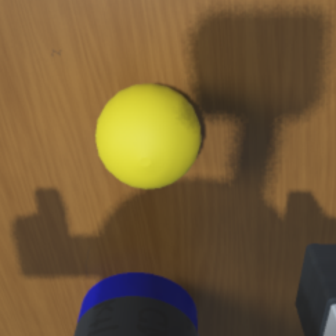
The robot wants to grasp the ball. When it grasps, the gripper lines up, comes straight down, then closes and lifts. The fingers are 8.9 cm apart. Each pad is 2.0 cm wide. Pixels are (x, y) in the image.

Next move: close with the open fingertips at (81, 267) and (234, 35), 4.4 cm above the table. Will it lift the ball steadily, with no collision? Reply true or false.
false
